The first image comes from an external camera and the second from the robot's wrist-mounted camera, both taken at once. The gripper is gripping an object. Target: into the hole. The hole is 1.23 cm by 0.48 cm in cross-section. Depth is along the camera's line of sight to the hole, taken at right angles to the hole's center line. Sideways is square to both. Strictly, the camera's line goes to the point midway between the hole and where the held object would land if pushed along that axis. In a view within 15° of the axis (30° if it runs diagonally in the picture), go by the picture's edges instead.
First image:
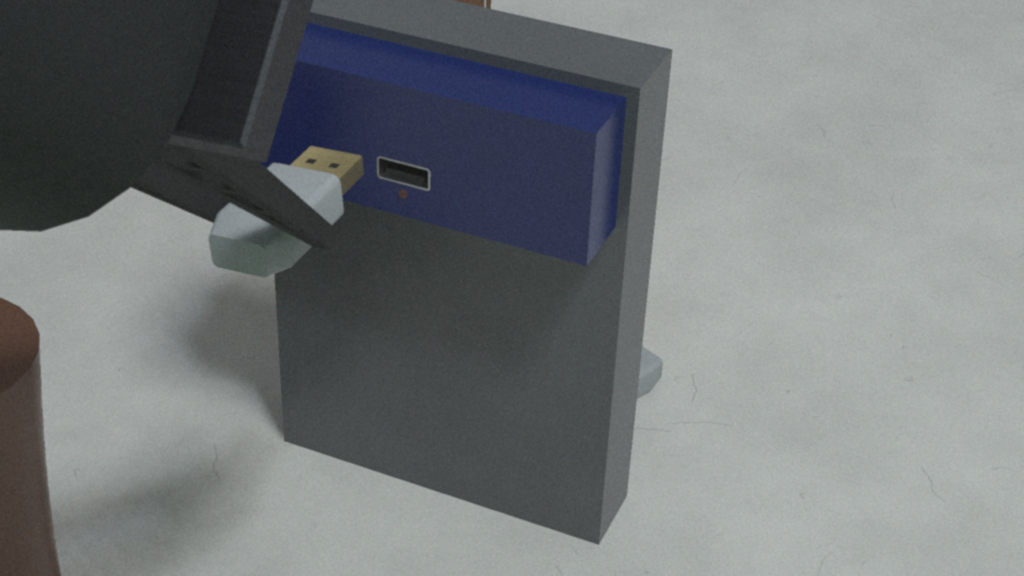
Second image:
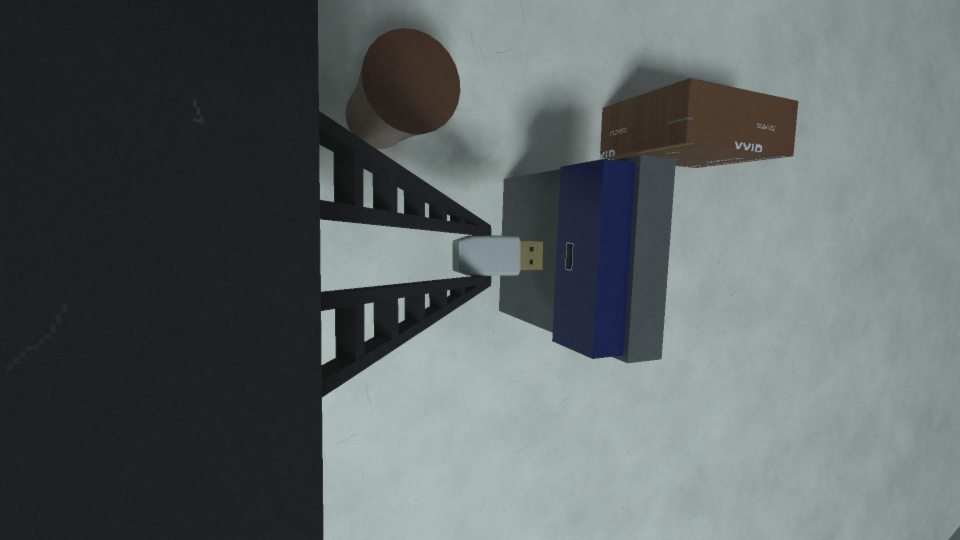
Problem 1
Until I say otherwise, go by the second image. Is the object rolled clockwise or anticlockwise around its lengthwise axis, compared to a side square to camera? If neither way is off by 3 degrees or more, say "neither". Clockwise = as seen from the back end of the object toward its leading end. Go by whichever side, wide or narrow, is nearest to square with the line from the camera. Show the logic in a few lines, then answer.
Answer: Across its leading end, its midline runs from (540, 269) to (540, 241)
Square to the camera, that would run from (540, 269) to (540, 241)
So it's rolled about 0°
Answer: neither

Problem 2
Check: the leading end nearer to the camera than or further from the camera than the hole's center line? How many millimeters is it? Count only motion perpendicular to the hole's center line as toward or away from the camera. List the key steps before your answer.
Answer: The second image: leading end at (540, 255), hole at (569, 256)
The first image: leading end at (337, 159), hole at (403, 173)
Let g be the gap along the axis, d the offset away from the second image's camera, and s the offset downward in the second image
s ≈ -0.3 mm
In the second image it looks 12.0 mm out along the axis: 0.82 g + 0.57 d = 12.0
In the first image it looks -11.4 mm across the axis (right is positive): 0.66 d + 0.75 s = -11.4
Solving: g = 26.4 mm, d = -16.9 mm
Answer: nearer, 16.9 mm

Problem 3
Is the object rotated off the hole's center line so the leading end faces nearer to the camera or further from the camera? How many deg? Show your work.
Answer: If it were straight, the object would be seen about 58° from end-on
It's seen about 60° from end-on
Its back end leans 60 - 58 = 2° further from the camera, so its leading end points nearer to the camera
Answer: nearer, 2 degrees

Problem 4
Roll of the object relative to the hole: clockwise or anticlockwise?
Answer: anticlockwise
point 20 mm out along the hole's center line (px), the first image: (360, 216)
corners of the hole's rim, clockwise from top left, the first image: (378, 157), (428, 170), (428, 189), (378, 176)
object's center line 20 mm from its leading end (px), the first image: (287, 208)
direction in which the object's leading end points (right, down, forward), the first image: [0.40, -0.53, 0.75]
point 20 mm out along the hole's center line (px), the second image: (533, 256)
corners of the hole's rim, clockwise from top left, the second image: (567, 243), (572, 243), (571, 269), (565, 268)
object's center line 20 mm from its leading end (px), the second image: (497, 255)
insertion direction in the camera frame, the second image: [0.91, -0.01, 0.41]
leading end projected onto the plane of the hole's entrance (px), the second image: (591, 255)
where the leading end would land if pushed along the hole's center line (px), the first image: (397, 104)
